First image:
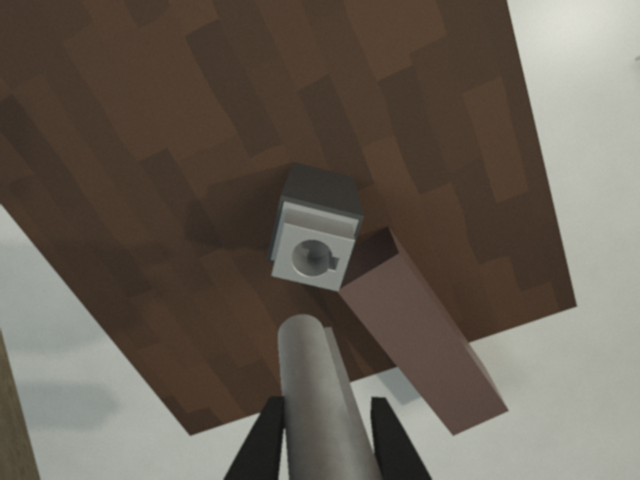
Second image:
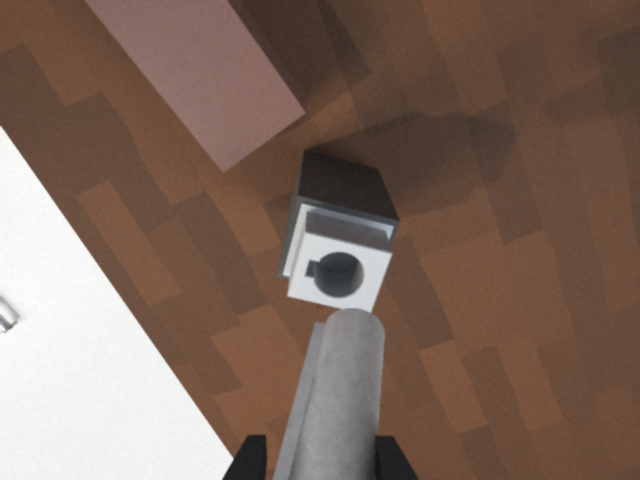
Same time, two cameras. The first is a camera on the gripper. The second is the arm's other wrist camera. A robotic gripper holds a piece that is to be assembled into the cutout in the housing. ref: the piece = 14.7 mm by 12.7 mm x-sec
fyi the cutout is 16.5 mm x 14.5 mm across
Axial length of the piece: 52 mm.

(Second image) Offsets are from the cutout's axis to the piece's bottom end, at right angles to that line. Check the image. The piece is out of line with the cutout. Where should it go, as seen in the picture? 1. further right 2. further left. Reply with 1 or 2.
2
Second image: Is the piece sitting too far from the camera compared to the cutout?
No
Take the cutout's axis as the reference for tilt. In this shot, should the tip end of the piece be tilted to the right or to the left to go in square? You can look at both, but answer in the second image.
It should be tilted to the left.
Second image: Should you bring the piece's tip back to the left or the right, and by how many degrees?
The left, 10°
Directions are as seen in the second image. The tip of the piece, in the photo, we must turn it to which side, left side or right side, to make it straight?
left
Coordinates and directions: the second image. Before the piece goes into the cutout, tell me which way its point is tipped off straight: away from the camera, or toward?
Toward
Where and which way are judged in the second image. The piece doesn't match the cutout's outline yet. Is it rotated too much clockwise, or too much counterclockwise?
It's rotated too much counterclockwise.
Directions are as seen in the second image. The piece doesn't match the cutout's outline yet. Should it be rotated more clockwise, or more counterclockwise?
It should be rotated more clockwise.
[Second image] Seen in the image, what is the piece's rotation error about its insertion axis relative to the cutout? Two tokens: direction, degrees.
anticlockwise 15
